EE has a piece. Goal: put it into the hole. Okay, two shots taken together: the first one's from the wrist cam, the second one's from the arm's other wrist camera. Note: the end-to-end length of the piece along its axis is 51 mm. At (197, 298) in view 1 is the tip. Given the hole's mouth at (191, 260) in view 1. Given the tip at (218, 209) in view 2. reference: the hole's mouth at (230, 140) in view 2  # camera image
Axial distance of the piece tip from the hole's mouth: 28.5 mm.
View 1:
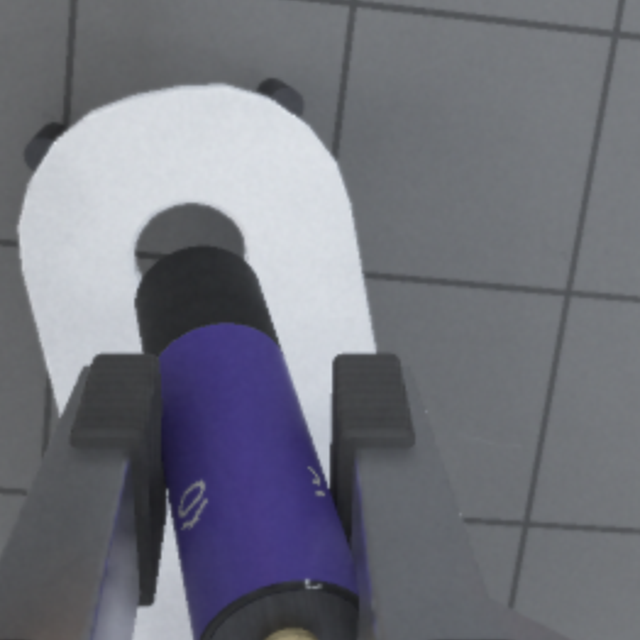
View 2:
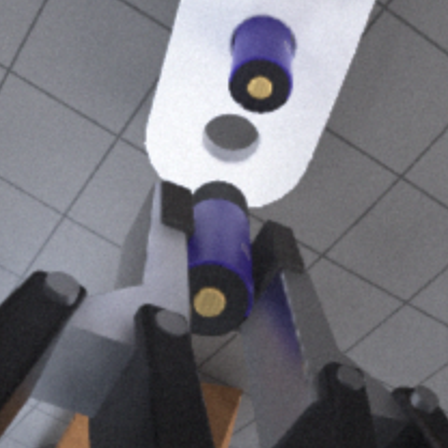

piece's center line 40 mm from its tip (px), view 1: (263, 555)
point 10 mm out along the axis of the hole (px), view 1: (193, 277)
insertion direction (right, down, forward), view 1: [-0.10, -0.28, 0.96]
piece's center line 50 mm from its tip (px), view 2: (209, 300)
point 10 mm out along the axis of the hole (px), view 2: (227, 160)
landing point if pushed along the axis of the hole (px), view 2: (227, 145)
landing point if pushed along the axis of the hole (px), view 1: (190, 248)

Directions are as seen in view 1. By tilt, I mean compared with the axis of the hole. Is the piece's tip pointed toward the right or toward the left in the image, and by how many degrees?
Toward the left, 6°

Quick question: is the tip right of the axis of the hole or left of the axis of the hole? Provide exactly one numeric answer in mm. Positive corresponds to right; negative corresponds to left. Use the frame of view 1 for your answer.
-0.1

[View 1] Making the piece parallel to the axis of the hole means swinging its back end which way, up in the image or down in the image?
up

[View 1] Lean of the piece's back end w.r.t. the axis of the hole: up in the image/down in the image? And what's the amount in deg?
down, 20°

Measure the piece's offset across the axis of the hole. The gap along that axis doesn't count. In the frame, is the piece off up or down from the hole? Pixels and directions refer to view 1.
up

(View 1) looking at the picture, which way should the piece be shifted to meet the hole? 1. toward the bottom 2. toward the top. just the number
1

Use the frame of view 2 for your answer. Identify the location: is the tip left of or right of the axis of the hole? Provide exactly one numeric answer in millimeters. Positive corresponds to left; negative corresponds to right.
0.6
